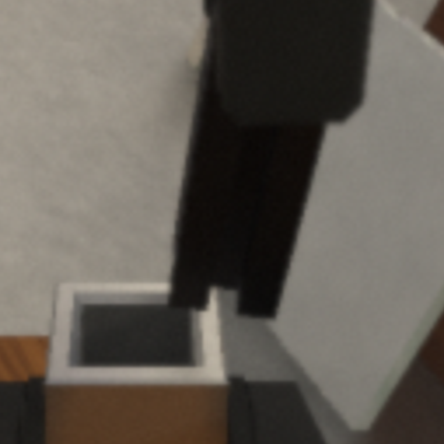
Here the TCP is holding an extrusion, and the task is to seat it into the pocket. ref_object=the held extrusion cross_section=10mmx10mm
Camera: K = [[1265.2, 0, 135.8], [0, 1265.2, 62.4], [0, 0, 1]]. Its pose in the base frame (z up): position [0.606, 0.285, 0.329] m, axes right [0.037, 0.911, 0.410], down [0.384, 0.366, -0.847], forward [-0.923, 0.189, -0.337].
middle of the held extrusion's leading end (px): x=223, y=270
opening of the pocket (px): x=136, y=328
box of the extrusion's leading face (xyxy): [167, 224, 276, 320]
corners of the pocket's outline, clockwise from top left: x=81, y=296, x=190, y=296, x=195, y=362, x=77, y=362
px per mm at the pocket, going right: 10.3
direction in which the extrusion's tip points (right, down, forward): [-0.09, 0.74, 0.67]
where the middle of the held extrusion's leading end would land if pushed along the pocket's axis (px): x=221, y=333
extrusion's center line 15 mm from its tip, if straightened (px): x=228, y=127
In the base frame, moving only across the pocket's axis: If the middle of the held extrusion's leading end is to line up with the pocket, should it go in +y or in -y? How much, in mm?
-y, 7.5 mm
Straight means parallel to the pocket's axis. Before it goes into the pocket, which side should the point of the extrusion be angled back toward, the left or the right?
It should be angled back toward the right.
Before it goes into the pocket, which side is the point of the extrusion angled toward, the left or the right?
It's angled toward the left.
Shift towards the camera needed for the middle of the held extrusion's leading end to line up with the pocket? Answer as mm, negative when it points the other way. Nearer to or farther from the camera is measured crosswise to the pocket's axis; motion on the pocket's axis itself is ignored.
-0.5
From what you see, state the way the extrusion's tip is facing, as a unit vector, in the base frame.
[-0.33, 0.32, -0.89]
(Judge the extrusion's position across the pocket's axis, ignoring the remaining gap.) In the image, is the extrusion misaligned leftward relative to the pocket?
No
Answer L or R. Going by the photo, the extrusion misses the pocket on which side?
R
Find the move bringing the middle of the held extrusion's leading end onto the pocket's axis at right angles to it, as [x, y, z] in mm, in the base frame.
[-1.1, -7.5, -3.4]
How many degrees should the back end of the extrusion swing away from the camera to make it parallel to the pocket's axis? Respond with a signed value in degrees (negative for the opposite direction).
19
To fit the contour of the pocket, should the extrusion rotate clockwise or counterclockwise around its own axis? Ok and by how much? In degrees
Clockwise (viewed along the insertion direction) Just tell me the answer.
counterclockwise, 5°
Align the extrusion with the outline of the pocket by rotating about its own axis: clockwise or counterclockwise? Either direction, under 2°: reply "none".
counterclockwise
